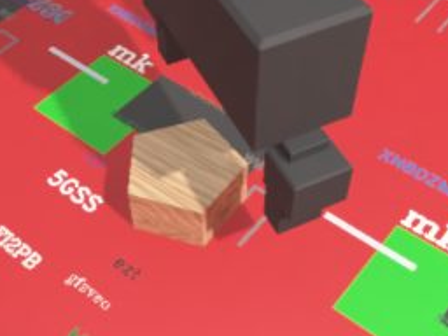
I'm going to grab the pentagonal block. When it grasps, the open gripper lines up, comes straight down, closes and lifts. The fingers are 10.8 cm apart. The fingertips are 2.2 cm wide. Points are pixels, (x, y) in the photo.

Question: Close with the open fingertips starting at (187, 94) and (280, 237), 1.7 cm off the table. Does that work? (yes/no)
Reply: yes
